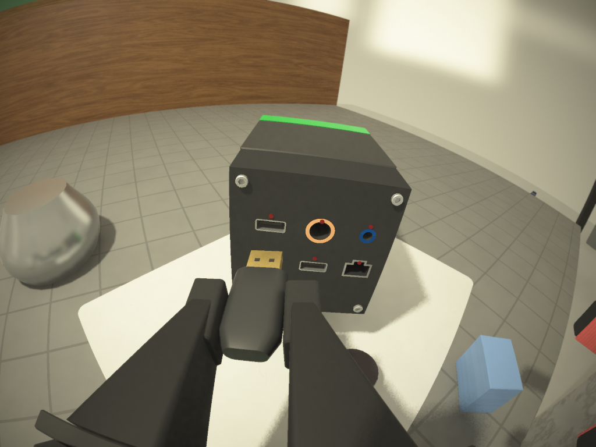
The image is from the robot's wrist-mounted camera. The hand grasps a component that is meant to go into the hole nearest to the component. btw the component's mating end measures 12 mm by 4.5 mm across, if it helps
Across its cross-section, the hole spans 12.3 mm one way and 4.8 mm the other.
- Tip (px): (267, 255)
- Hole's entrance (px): (270, 225)
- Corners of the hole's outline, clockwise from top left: (256, 219), (284, 222), (283, 231), (256, 228)
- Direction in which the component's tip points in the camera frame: [0.05, -0.53, 0.85]
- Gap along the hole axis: 20.0 mm
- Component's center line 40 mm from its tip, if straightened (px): (252, 345)
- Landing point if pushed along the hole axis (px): (272, 226)
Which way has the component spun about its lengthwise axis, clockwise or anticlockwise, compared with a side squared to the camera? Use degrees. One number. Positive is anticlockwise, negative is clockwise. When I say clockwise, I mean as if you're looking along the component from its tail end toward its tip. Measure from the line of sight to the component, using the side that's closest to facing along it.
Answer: 13.7
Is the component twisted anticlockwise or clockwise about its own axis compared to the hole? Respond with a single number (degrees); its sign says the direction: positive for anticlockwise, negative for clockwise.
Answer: 6.6
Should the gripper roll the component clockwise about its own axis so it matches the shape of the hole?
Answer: Yes
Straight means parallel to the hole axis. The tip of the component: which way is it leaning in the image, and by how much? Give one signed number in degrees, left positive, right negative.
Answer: -2.1°
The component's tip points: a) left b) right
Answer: b
